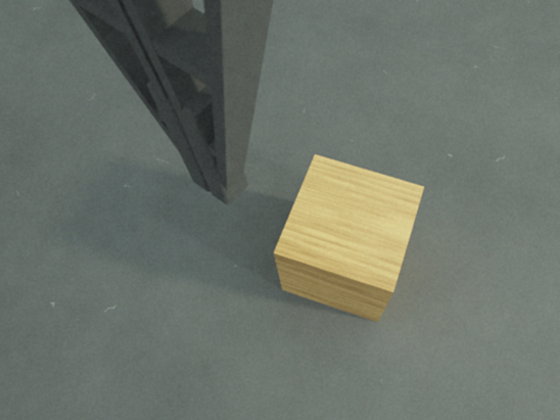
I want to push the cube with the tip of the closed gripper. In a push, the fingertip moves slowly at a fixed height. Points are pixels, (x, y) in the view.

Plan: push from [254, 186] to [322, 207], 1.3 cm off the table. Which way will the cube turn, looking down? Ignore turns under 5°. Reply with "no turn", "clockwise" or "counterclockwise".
clockwise
